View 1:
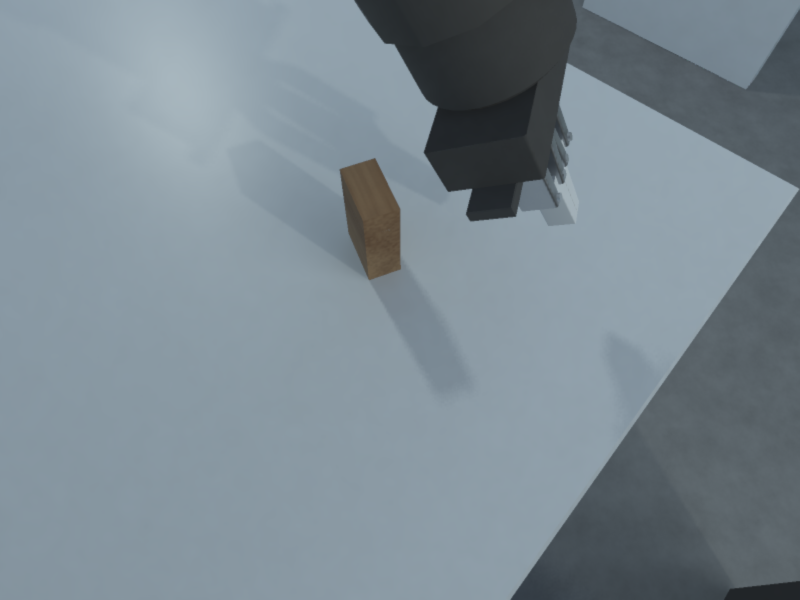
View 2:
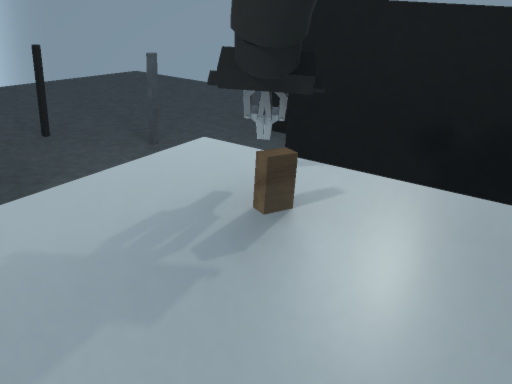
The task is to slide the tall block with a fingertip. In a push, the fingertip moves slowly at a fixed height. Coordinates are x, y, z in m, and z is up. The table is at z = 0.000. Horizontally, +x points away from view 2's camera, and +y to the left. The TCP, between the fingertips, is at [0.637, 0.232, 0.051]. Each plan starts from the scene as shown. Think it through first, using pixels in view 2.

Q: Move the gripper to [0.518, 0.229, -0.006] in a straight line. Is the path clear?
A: Path of the gripper's tip: [263, 135] to [264, 216]
Height above the table: 0.051 m to -0.006 m
After 0.061 m, a finger hits the tall block at [286, 147].
Answer: No

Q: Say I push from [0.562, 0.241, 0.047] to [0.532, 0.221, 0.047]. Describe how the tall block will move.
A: Center of mass: [275, 180]
Path: [256, 156] to [274, 165]
The push is 0.047 m up, and the edge of the base is 0.011 m past the center of mass.
Tipping takes table friction over about 0.2, and most tables have more.
Answer: It starts to tip over.

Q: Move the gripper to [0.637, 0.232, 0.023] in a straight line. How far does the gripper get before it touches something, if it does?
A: Path of the gripper's tip: [263, 135] to [262, 157]
Height above the table: 0.051 m to 0.023 m
Nothing is in the way.
Answer: All the way

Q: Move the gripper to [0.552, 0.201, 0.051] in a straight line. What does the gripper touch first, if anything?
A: Path of the gripper's tip: [263, 135] to [293, 157]
Height above the table: 0.051 m to 0.051 m
After 0.076 m, a finger hits the tall block at [286, 147].
Answer: The tall block
